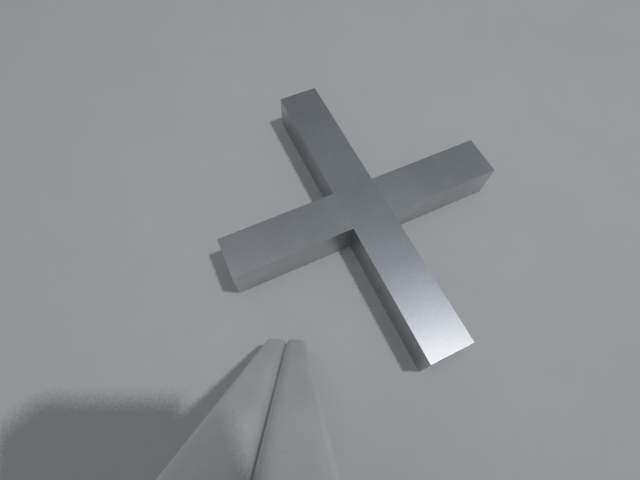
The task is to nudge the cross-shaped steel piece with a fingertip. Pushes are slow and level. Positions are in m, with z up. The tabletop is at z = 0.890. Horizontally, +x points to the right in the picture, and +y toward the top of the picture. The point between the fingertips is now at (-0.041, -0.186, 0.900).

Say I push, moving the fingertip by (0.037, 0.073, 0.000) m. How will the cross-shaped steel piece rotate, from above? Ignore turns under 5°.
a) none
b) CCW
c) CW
a

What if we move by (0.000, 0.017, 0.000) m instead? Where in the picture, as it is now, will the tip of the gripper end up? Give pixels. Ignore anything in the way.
(287, 299)

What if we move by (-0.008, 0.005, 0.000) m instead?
(262, 334)

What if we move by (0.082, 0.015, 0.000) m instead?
(516, 305)

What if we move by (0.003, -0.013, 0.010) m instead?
(292, 383)

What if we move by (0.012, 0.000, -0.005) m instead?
(320, 350)

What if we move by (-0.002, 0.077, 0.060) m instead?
(275, 34)

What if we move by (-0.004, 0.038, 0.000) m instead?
(278, 245)
